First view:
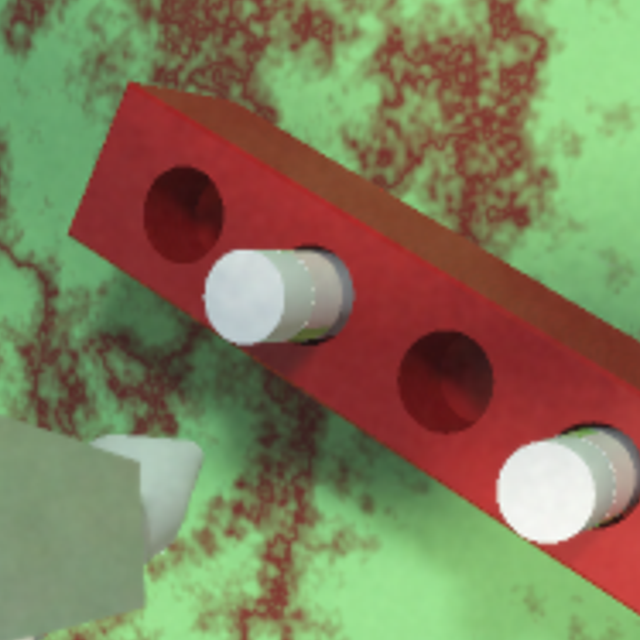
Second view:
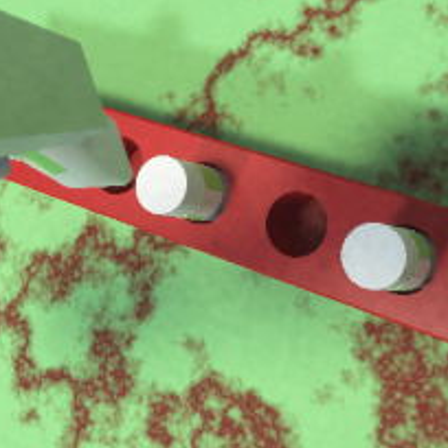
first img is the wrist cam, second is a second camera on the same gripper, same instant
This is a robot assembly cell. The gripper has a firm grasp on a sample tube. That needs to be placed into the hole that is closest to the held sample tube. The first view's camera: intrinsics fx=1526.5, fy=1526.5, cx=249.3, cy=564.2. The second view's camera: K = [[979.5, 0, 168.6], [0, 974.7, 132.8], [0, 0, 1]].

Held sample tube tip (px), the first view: [190, 454]
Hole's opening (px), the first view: [444, 382]
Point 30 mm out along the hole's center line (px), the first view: [369, 393]
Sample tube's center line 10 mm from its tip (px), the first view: [146, 483]
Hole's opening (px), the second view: [296, 224]
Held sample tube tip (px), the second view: [124, 176]
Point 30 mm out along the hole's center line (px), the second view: [248, 216]
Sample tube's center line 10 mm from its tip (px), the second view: [96, 157]
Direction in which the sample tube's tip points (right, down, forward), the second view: [0.50, 0.40, 0.77]
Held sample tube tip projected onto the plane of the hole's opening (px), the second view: [290, 209]
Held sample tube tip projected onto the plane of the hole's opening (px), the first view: [449, 406]
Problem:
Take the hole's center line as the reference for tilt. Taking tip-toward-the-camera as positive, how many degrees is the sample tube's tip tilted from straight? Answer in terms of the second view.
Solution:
4 degrees
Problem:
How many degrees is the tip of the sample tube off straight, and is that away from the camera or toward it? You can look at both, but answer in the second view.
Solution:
4°, toward the camera
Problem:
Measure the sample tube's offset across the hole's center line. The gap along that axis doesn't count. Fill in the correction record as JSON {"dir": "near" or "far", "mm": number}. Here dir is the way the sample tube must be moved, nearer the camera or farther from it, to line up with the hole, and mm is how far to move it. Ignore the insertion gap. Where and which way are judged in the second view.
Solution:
{"dir": "near", "mm": 2}
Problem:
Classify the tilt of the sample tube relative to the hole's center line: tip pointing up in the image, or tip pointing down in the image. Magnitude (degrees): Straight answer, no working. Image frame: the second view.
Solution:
14 degrees down
